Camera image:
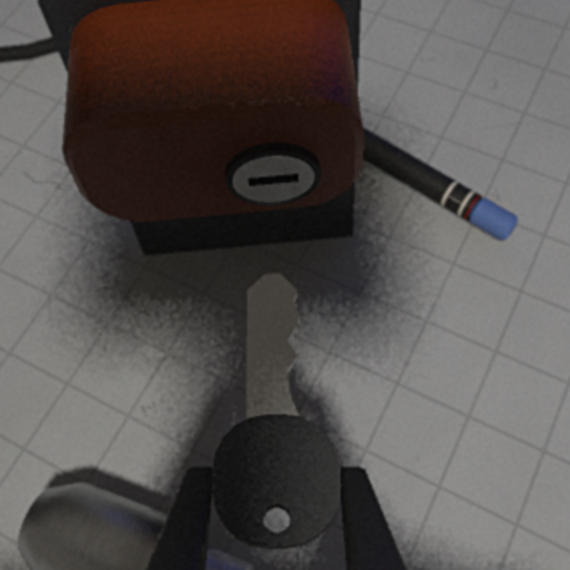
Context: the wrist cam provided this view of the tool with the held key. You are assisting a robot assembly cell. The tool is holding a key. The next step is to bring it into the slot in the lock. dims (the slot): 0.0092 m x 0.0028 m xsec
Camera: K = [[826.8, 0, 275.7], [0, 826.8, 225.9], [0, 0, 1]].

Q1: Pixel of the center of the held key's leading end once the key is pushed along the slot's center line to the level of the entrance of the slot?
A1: [266, 187]
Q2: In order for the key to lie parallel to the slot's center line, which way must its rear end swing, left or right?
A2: Right
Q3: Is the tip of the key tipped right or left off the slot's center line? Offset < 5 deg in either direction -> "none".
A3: none
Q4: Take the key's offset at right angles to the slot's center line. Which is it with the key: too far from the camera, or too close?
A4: Too far from the camera, 2.4 mm.
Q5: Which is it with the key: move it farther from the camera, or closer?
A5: Move it closer to the camera, 2.4 mm.
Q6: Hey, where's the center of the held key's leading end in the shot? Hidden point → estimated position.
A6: [272, 277]
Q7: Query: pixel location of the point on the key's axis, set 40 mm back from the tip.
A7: [276, 519]
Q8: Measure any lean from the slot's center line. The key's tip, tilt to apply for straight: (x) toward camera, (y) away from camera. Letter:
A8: y
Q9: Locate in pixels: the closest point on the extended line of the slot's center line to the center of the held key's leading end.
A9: [280, 269]
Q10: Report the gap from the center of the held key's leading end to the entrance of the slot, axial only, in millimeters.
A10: 18.6 mm
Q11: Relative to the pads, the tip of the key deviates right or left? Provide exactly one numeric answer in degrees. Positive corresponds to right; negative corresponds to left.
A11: -1
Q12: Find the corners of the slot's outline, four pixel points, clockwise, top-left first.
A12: [247, 177], [298, 173], [299, 181], [248, 186]
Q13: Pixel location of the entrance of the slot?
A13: [273, 179]
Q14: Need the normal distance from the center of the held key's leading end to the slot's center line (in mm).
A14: 2.8 mm
